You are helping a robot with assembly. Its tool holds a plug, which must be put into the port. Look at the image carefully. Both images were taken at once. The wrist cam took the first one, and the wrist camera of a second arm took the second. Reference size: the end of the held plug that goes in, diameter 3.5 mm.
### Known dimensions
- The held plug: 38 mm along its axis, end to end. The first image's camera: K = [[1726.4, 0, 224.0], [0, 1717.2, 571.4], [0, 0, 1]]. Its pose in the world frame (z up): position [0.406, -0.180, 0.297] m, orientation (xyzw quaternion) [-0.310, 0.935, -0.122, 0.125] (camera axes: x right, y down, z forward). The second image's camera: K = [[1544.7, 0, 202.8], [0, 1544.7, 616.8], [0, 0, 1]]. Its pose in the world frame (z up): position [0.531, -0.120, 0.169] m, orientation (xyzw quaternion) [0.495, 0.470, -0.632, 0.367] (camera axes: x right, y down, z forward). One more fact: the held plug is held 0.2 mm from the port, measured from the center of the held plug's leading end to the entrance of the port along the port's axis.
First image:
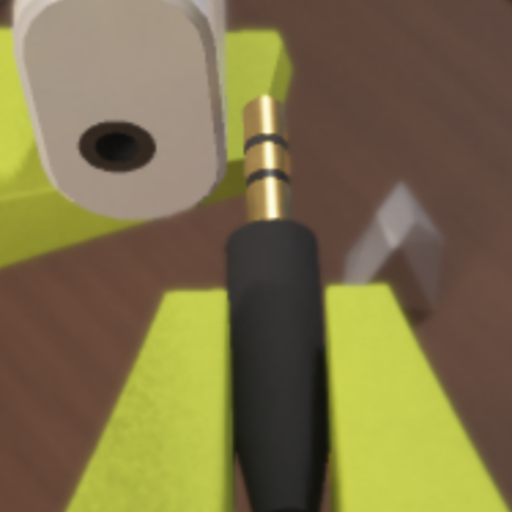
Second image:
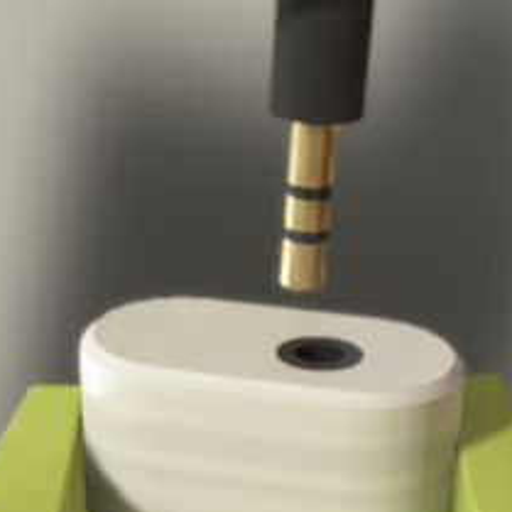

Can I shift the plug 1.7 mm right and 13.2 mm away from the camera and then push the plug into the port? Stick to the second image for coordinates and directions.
Not yet. That move goes the wrong way. Move the plug 1.7 mm right and 13.2 mm towards the camera. Then slide it straight in.
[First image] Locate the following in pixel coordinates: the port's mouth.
(117, 147)
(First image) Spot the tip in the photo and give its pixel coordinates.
(263, 106)
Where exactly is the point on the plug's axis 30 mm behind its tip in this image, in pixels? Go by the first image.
(281, 422)
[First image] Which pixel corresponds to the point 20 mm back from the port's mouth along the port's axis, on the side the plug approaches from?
(112, 343)
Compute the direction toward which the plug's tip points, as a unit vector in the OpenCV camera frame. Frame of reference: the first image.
[-0.03, -0.91, 0.42]
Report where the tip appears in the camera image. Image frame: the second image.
(301, 287)
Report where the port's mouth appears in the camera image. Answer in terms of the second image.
(319, 353)
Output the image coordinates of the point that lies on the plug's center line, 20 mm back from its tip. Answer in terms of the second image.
(322, 31)
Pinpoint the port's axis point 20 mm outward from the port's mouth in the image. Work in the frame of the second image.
(335, 77)
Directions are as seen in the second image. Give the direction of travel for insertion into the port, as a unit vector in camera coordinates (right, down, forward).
[-0.01, 0.84, 0.54]
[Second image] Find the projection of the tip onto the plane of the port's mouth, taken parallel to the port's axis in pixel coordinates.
(301, 290)
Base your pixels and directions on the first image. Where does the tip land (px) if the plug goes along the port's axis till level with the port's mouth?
(263, 104)
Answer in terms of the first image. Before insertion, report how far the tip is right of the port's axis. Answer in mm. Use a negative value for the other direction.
12.2
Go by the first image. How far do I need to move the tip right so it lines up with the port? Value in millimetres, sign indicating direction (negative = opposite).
-12.2
